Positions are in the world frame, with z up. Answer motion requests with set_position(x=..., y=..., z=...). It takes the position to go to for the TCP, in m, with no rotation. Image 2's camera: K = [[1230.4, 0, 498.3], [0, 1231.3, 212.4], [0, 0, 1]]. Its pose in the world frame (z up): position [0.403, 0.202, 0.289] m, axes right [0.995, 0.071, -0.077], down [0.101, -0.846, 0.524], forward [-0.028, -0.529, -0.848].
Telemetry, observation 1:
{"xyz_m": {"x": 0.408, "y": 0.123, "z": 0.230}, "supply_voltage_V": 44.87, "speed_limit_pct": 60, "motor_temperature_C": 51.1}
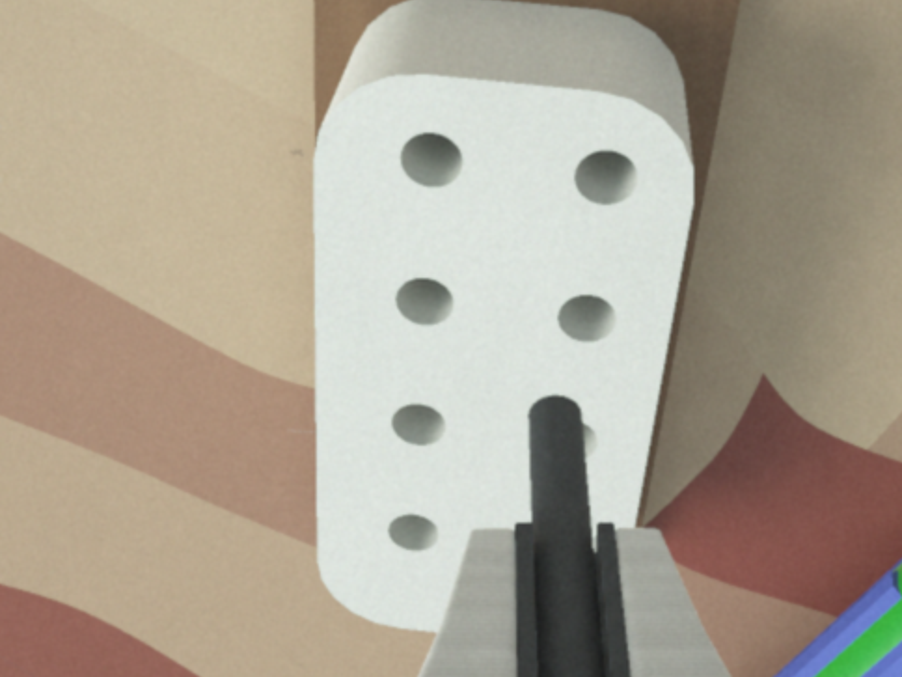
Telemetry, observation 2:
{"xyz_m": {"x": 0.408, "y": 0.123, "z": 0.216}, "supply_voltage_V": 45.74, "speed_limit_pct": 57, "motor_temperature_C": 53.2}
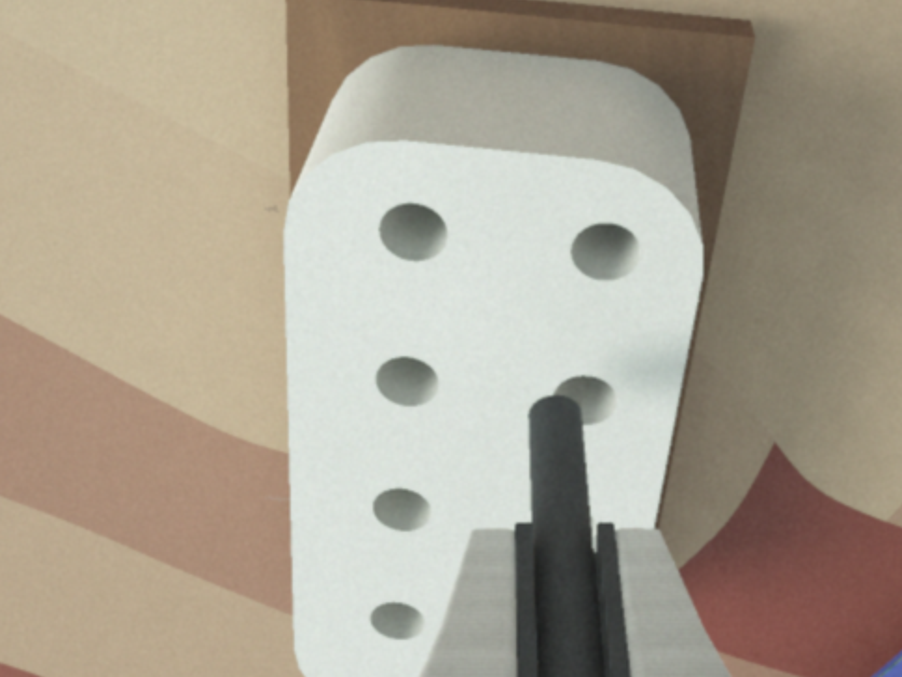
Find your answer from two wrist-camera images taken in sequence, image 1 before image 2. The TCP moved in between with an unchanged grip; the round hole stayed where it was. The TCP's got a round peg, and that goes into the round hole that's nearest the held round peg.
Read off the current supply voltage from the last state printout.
45.74 V

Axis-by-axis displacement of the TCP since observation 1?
{"x": 0.000, "y": 0.000, "z": -0.014}

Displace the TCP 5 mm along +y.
set_position(x=0.408, y=0.128, z=0.216)
